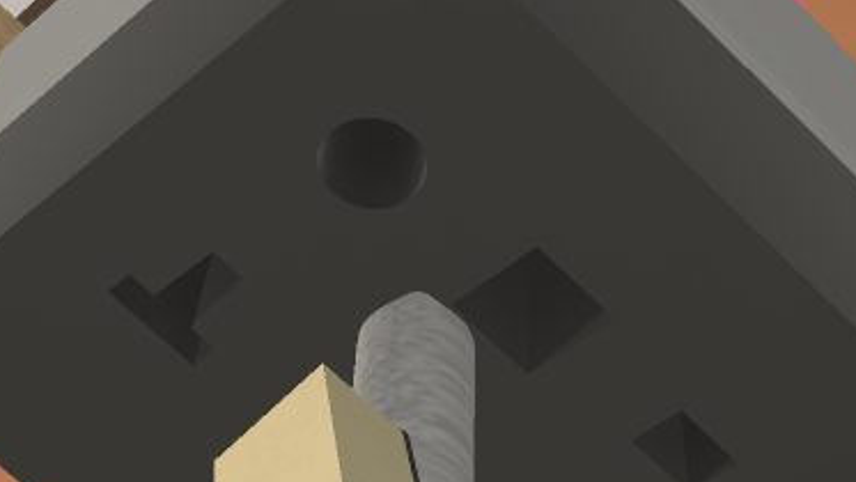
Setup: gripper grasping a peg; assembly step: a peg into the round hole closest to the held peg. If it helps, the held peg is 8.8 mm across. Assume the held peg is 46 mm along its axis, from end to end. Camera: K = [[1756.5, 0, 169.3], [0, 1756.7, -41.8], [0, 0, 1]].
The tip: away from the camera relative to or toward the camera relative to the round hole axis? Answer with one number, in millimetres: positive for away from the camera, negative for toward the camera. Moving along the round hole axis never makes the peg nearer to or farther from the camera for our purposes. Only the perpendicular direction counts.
-5
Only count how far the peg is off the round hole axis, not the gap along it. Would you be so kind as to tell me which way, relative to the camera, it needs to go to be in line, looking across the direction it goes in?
Away from the camera
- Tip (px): [418, 306]
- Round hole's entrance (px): [371, 164]
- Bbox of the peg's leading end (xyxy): [400, 291, 436, 321]
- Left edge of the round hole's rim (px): [317, 156]
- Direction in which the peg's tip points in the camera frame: [0.16, -0.42, 0.89]
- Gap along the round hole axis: 25 mm
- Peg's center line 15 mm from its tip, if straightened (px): [404, 440]
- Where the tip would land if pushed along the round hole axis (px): [435, 131]
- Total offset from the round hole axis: 7 mm
